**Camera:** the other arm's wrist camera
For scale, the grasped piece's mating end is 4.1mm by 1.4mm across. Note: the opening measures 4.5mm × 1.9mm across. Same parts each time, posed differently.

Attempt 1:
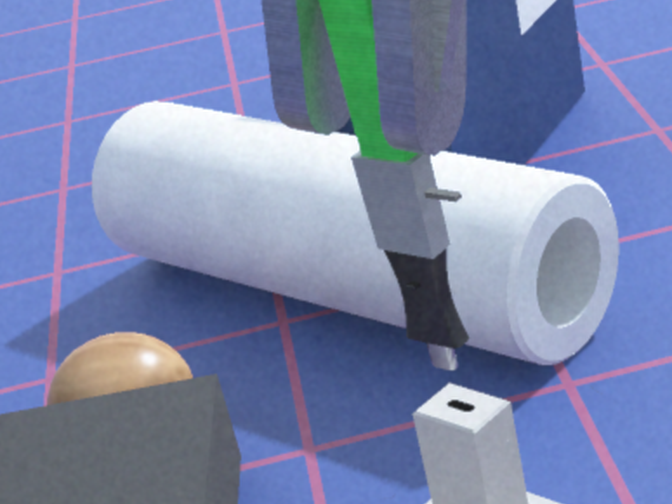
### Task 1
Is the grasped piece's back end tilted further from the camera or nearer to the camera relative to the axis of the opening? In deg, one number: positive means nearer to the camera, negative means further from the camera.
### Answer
0
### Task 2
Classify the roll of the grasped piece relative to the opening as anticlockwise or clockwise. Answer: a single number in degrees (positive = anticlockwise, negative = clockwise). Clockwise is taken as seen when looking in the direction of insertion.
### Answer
+2
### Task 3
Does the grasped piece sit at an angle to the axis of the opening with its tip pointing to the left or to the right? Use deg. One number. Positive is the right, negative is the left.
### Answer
+3
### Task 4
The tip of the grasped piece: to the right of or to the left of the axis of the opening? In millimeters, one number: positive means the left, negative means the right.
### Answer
+1.0
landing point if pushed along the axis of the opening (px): [452, 402]
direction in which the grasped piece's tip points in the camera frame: [0.20, 0.83, 0.53]

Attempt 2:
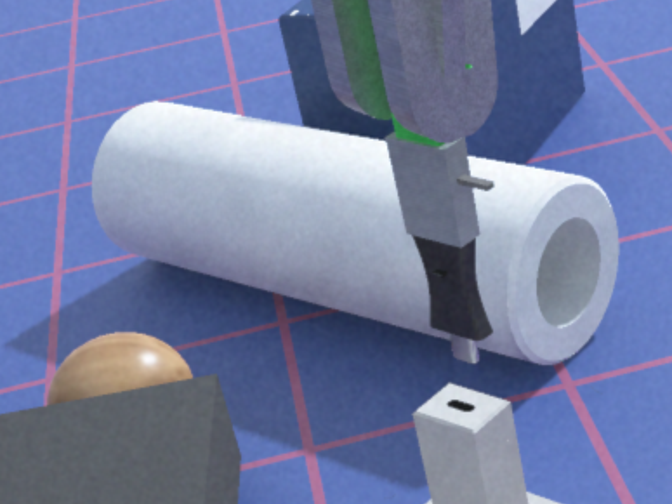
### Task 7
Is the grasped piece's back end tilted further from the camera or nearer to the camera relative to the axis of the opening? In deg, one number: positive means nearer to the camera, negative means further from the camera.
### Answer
0
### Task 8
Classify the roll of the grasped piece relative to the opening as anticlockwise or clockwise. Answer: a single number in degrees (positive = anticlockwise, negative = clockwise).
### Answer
-2
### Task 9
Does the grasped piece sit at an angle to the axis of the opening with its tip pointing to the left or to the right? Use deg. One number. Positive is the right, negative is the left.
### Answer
0
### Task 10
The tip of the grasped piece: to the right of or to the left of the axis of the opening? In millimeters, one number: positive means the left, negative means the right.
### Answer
-2.0
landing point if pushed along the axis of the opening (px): [476, 411]
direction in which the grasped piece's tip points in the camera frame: [0.16, 0.84, 0.52]

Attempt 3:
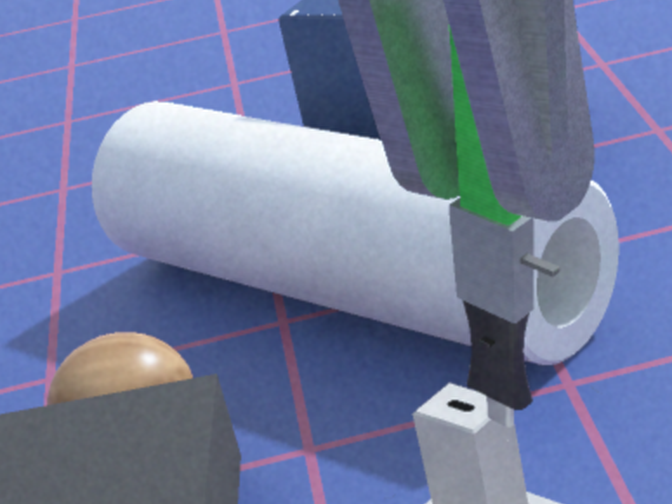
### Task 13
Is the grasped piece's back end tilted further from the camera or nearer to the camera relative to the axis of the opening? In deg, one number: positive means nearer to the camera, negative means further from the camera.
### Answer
+6
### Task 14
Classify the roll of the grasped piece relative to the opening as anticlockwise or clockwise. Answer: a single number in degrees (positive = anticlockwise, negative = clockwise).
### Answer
-3
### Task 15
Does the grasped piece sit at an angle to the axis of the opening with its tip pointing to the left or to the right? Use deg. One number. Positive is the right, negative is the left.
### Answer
-6
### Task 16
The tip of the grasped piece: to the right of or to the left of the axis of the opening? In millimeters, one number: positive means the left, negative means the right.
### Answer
-4.9
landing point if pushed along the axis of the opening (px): [504, 438]
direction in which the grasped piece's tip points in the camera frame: [0.05, 0.79, 0.61]

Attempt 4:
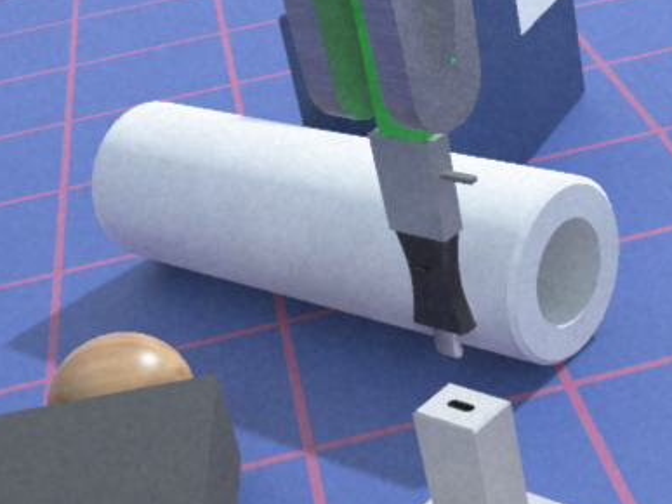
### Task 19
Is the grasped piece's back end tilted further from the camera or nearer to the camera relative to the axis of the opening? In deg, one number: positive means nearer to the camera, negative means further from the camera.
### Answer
0
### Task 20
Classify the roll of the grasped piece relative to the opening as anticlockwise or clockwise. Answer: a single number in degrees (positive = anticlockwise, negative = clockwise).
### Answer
0
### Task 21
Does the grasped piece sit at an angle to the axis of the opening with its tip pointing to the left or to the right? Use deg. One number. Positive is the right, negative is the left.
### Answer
0
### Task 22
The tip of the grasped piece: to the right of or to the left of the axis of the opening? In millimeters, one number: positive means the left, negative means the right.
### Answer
0.0
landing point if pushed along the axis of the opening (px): [460, 405]
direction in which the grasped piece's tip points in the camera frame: [0.16, 0.84, 0.52]

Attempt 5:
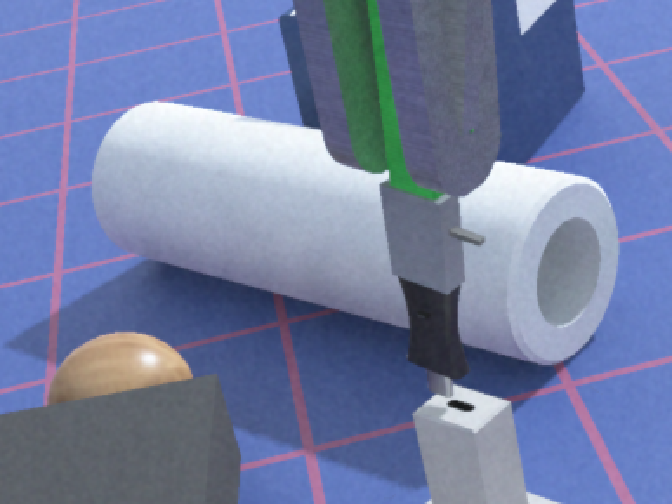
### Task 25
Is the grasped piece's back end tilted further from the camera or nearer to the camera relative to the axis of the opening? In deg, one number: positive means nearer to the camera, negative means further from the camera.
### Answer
+4
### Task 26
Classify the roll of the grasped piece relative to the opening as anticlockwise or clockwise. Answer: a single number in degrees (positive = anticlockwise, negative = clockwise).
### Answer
0
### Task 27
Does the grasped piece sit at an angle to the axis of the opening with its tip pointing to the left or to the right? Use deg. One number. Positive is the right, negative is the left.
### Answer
-4
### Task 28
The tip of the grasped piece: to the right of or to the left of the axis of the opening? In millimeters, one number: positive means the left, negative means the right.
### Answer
+2.2
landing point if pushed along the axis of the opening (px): [443, 401]
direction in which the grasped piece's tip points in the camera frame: [0.07, 0.81, 0.58]

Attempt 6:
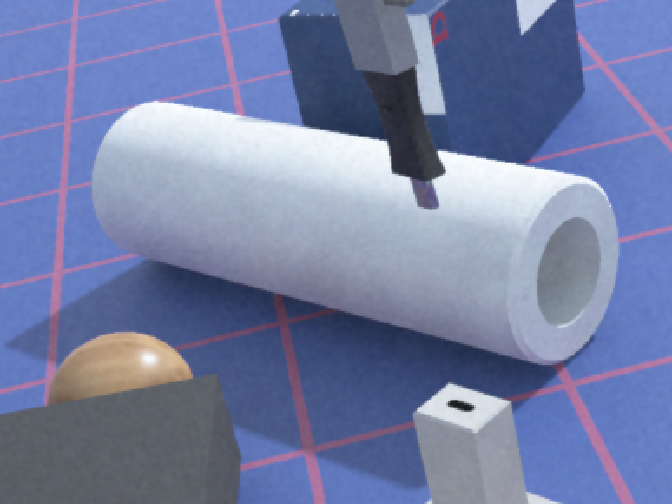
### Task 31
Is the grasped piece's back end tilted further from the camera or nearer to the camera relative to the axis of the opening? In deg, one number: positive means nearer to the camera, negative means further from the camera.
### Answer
-6
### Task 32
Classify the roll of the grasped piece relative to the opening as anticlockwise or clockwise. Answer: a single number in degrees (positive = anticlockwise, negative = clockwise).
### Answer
-15
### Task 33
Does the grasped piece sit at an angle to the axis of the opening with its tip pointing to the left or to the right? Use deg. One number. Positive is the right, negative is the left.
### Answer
+5
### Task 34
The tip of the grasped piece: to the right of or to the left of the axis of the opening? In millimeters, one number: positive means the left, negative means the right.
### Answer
-0.9
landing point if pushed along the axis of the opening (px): [466, 400]
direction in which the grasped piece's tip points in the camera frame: [0.26, 0.87, 0.43]

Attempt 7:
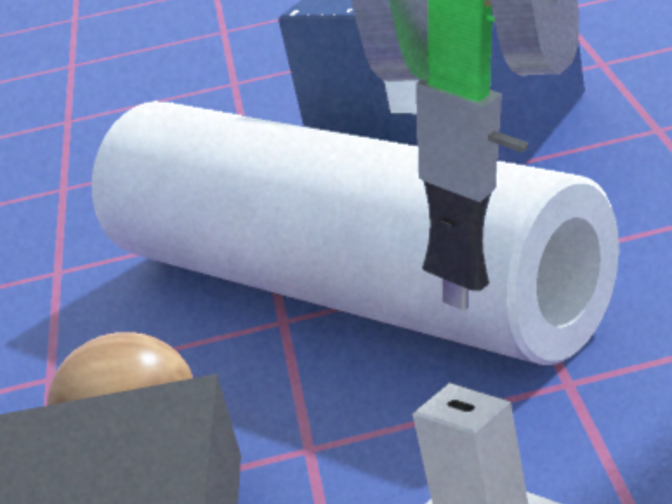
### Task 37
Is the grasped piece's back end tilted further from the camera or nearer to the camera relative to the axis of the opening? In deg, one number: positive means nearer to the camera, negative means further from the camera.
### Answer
+8
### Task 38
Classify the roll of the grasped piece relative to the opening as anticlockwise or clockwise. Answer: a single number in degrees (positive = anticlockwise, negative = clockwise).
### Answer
+4
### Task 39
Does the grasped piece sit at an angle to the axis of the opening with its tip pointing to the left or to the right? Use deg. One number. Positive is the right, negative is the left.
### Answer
-9
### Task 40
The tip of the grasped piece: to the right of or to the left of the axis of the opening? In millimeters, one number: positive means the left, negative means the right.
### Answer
-1.8
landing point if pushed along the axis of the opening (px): [472, 395]
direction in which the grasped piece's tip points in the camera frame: [-0.02, 0.78, 0.62]

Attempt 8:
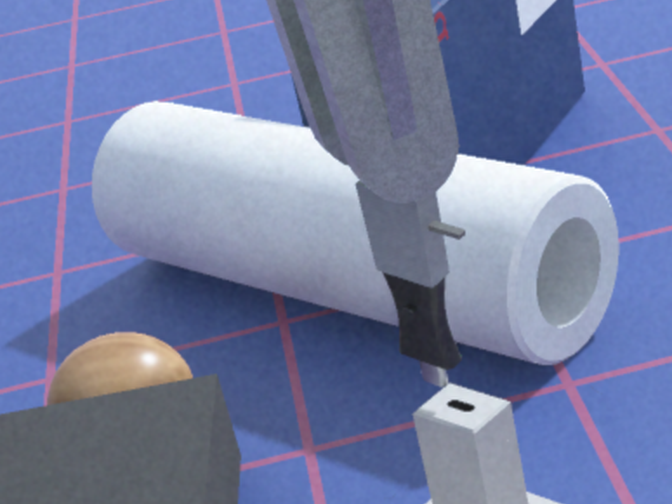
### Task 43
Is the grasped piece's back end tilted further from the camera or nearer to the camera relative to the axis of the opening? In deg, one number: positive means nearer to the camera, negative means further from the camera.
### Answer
+7
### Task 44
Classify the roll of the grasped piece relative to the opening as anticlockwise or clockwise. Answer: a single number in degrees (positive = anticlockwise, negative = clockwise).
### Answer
+1
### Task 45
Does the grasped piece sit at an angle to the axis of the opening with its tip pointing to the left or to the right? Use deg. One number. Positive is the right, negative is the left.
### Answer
0
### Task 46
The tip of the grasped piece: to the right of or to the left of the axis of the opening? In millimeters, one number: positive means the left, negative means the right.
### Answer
+2.7
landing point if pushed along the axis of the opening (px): [439, 398]
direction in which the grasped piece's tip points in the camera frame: [0.14, 0.77, 0.62]
